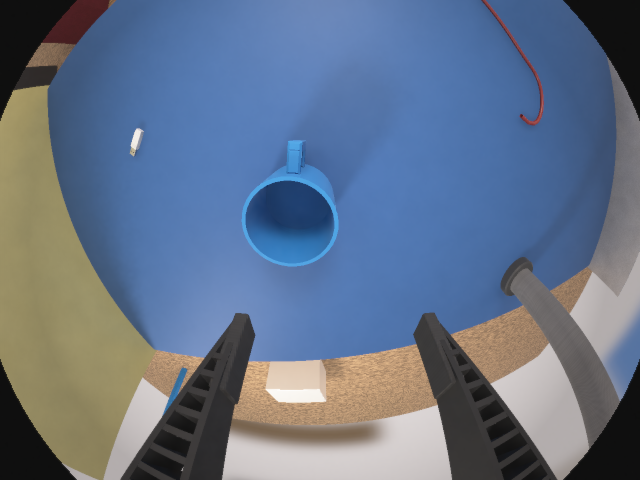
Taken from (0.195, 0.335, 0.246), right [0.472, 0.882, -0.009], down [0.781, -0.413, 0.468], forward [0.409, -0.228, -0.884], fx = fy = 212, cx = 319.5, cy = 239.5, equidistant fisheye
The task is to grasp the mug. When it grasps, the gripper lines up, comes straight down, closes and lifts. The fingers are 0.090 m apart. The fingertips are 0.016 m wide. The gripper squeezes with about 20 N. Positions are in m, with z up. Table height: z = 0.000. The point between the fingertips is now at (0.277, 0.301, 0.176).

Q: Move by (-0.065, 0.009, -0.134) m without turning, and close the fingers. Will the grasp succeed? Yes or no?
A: Yes

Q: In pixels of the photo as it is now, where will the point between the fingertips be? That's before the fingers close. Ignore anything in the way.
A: (306, 164)

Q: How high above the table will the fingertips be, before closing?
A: 0.042 m

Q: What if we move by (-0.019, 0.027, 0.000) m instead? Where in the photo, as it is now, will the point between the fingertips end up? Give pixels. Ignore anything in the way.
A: (375, 285)
